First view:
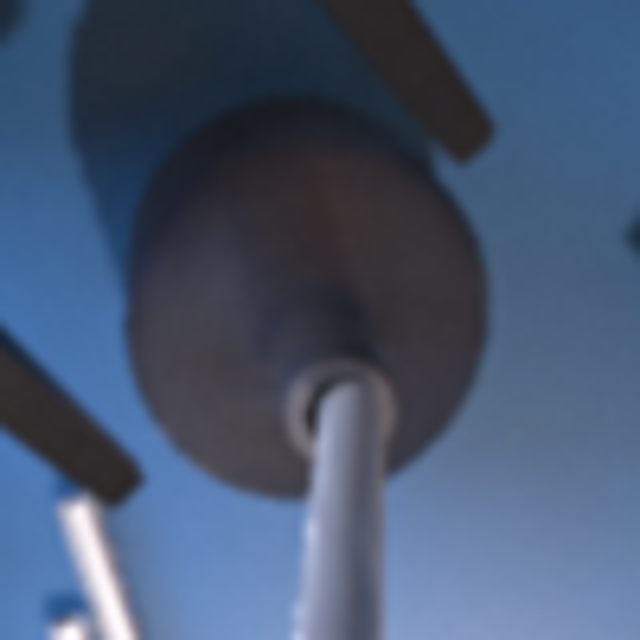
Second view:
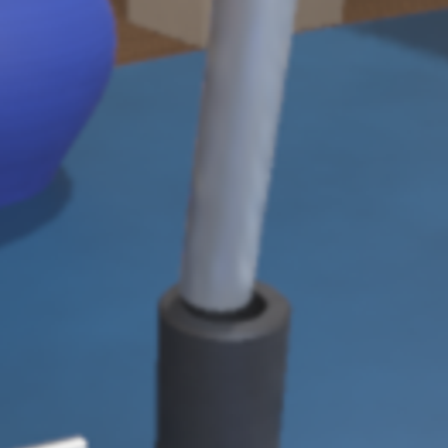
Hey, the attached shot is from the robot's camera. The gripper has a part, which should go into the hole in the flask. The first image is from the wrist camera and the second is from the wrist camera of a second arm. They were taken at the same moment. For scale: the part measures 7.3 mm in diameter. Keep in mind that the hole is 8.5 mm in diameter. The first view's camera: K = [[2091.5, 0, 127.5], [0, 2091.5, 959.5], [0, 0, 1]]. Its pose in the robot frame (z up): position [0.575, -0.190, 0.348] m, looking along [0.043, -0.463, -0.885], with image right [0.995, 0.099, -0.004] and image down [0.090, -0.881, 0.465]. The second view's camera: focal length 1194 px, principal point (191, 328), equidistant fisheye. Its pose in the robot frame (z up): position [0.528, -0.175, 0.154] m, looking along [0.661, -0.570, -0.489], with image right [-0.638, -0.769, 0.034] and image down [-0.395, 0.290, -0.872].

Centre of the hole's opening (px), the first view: (340, 415)
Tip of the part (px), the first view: (352, 414)
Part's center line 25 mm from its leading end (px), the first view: (349, 469)
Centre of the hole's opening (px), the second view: (225, 303)
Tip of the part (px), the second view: (214, 290)
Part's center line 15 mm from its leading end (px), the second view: (233, 153)
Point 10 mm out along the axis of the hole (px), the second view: (229, 210)
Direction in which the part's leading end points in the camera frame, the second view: [-0.11, 0.83, 0.55]
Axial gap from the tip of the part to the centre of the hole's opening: 1.0 mm
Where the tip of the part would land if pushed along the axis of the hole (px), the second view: (214, 299)
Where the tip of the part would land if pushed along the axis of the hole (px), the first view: (351, 412)
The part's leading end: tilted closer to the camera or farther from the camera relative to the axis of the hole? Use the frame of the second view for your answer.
Farther
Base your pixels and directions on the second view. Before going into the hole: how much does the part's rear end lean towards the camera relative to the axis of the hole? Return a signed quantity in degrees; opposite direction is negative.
4
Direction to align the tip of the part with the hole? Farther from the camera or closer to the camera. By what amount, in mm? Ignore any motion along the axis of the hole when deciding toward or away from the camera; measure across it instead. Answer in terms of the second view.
0.6 mm closer
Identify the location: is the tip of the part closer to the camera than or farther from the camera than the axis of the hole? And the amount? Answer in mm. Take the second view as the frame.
0.6 mm farther
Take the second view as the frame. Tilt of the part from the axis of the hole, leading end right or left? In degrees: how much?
4 deg left
